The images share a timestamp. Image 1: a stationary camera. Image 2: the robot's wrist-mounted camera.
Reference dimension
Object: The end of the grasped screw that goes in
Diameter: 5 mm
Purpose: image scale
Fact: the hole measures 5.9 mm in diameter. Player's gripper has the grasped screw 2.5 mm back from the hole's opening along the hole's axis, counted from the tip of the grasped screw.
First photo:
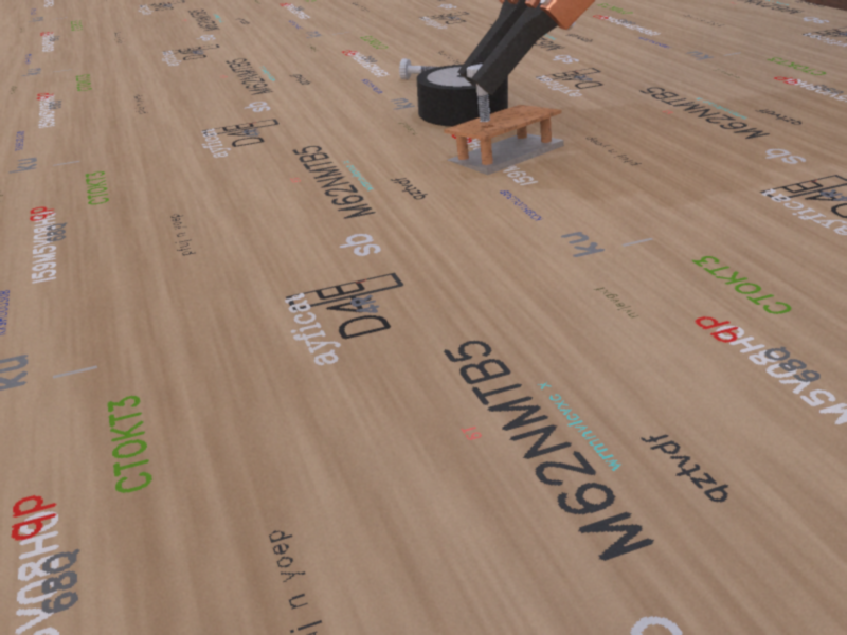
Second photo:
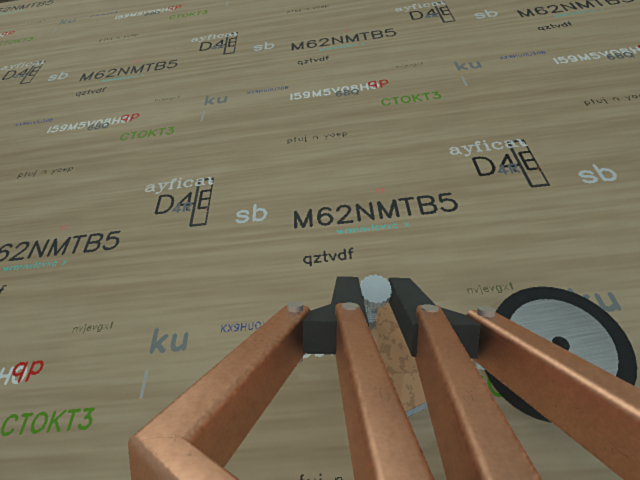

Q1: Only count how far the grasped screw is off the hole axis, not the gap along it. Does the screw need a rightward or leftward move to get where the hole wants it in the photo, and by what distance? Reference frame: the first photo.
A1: Rightward, 1.3 mm
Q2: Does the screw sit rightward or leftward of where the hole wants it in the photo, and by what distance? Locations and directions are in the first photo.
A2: Leftward, 1.3 mm
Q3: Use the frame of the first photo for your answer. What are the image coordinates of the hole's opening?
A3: [488, 125]
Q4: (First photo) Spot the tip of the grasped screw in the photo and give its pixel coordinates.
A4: [485, 120]
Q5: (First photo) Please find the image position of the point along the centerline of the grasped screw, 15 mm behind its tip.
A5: [482, 87]
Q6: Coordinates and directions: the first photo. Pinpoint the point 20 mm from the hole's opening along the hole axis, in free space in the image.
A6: [484, 81]
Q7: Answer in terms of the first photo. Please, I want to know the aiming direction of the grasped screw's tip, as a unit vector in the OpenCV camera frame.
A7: [0.12, 0.89, 0.44]
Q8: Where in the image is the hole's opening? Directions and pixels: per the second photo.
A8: [368, 322]
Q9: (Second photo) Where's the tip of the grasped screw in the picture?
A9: [369, 317]
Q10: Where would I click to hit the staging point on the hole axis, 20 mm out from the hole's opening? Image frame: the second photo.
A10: [373, 300]
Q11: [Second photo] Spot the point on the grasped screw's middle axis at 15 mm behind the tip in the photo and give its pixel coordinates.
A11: [373, 300]
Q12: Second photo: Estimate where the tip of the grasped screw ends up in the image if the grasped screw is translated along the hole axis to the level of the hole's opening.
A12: [369, 320]
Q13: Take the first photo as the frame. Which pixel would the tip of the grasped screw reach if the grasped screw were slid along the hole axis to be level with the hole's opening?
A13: [485, 126]
